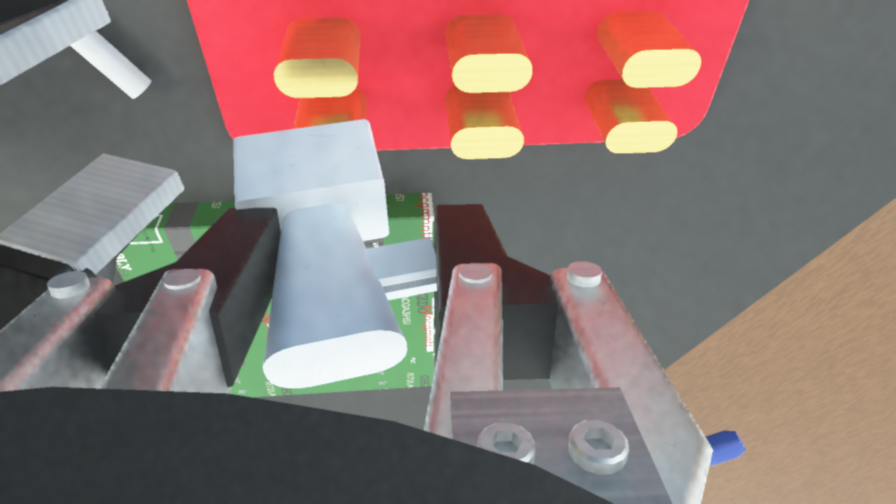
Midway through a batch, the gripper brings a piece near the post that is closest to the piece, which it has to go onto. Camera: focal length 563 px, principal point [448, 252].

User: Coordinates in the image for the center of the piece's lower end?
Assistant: [308, 158]
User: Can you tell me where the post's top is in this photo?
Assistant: [316, 78]
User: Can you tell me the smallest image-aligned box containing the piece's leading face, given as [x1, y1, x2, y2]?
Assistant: [231, 117, 375, 196]
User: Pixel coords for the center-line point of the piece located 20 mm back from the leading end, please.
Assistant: [318, 228]
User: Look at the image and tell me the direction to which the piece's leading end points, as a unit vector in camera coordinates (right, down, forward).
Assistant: [-0.24, -0.78, 0.58]
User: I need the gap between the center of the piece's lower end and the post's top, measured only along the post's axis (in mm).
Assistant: 27
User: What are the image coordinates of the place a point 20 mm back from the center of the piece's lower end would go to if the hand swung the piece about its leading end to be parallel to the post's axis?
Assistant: [298, 219]
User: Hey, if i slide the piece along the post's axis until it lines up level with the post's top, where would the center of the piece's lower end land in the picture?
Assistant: [319, 96]
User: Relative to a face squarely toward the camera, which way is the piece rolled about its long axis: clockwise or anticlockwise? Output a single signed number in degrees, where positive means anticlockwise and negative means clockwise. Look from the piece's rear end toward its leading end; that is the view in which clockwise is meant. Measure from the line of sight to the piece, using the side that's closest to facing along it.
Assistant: 4
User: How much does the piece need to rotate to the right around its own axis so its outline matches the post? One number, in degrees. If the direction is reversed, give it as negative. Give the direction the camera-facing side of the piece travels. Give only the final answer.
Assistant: 1
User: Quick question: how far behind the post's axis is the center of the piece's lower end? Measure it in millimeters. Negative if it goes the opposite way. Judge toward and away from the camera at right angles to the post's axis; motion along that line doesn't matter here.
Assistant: 5
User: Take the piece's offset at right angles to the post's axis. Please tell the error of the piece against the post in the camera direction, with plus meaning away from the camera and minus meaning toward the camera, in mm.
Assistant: +5 mm
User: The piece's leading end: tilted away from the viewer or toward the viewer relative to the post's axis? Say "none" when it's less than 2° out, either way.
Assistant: Toward
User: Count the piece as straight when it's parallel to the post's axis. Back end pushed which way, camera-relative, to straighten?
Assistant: Toward the camera.
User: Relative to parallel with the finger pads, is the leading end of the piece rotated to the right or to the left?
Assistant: Left
